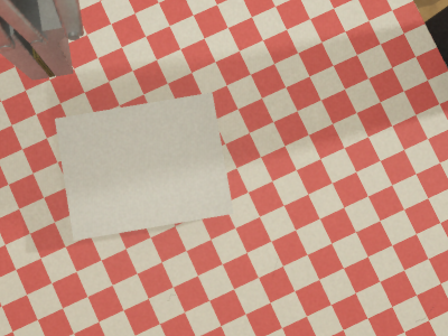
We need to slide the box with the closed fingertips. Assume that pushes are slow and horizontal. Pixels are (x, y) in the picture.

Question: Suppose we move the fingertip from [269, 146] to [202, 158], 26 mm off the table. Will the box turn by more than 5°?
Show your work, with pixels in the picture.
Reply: In the picture, it goes mostly left.
The center of mass is at [144, 168].
The push's line passes through the center of mass.
Pushing left, through the center of mass, slides it with almost no turn.
Answer: No.
